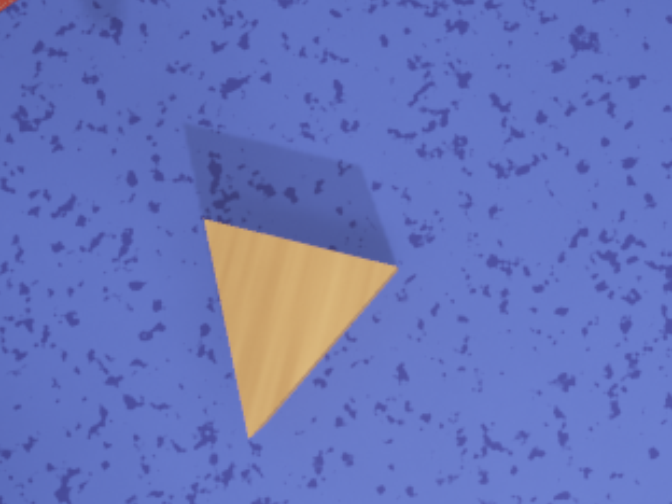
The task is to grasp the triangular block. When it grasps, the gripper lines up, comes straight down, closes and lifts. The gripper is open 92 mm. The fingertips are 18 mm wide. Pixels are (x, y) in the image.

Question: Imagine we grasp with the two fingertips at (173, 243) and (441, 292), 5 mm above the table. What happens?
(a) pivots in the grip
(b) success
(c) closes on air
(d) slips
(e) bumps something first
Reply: b
